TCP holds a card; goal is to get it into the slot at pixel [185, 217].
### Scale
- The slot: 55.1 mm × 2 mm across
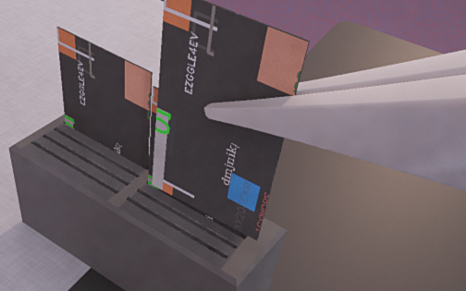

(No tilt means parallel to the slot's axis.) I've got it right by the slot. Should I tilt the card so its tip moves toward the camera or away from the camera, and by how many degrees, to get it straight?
Tip away from the camera, 2°
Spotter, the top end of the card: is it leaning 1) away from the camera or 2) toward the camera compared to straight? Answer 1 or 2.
1
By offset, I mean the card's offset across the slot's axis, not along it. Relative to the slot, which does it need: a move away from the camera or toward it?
away
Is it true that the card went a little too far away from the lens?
No
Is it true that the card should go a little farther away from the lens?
Yes
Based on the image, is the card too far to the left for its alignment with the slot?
No
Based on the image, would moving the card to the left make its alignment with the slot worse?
No
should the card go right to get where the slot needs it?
no
